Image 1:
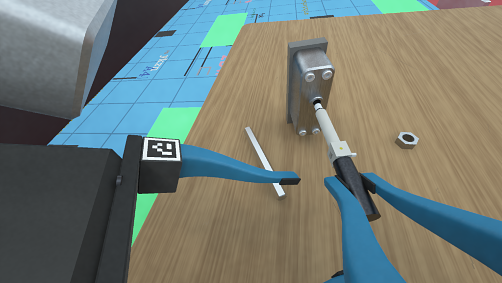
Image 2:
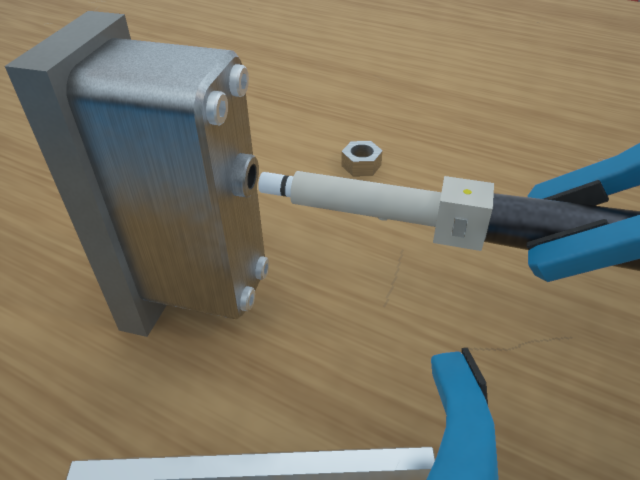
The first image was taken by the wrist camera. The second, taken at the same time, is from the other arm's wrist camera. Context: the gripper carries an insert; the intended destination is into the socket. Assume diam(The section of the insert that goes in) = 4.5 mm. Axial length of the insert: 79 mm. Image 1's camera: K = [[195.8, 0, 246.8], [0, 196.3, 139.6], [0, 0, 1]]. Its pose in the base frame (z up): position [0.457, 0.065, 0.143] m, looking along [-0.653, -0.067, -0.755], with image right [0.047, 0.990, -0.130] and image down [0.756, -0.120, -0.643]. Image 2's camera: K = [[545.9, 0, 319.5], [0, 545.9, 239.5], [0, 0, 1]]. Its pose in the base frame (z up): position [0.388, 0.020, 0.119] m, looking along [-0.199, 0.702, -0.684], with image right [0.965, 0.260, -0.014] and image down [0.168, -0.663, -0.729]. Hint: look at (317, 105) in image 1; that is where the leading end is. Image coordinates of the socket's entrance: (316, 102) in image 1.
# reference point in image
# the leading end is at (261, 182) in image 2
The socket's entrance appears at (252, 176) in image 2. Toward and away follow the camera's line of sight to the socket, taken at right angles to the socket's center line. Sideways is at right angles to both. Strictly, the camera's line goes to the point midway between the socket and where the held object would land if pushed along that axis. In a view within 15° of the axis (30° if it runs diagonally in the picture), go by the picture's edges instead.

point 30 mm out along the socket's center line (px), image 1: (330, 133)
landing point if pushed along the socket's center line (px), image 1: (316, 103)
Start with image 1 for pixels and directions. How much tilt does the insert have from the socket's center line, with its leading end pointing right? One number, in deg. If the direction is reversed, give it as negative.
0
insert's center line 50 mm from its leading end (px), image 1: (343, 164)
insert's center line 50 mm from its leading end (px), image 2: (499, 219)
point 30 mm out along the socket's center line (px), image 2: (389, 197)
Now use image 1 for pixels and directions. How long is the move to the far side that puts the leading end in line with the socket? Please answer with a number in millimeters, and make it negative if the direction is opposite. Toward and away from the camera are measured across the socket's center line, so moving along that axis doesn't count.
-1.1
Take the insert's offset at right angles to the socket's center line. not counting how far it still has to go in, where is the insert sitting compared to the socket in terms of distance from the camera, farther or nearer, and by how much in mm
farther, 1.1 mm
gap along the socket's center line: 2.1 mm
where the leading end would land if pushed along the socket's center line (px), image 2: (252, 180)
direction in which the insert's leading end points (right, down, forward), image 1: [-0.05, -0.76, 0.65]
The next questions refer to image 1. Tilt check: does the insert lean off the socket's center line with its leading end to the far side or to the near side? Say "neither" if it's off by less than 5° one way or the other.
neither
